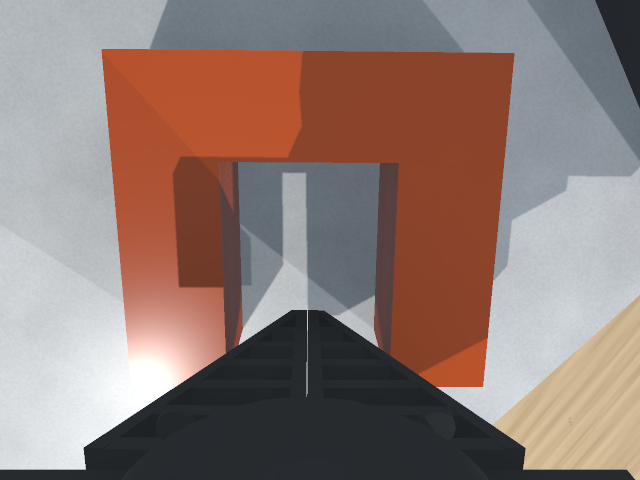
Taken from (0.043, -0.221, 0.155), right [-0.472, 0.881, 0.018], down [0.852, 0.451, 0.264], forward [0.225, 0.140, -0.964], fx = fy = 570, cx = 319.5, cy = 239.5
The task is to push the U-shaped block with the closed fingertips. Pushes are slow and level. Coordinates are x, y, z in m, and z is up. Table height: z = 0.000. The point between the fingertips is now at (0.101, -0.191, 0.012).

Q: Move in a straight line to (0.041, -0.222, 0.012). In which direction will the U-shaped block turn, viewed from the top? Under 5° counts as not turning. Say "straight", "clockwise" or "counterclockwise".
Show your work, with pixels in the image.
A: The push goes from (307, 333) to (310, 73).
In the image, it goes mostly up.
The center of mass is at (308, 194).
The push's line passes through the center of mass.
Pushing up, through the center of mass, slides it with almost no turn.
Answer: straight

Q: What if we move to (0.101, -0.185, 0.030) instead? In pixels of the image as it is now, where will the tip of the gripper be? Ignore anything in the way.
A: (327, 375)
